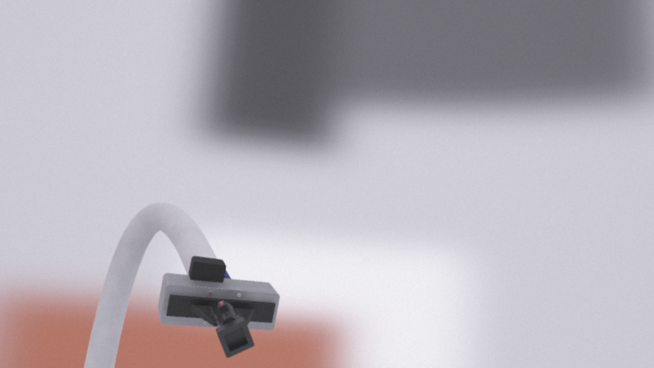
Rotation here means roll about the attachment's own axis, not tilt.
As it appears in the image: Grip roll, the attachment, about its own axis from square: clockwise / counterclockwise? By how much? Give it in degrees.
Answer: Counterclockwise, 30°
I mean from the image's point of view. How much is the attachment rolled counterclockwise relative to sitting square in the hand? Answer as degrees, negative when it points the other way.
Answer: 30
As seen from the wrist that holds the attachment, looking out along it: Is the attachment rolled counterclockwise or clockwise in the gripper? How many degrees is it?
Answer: Clockwise, 30°
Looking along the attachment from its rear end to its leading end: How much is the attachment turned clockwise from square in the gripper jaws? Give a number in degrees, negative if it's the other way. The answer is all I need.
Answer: 30
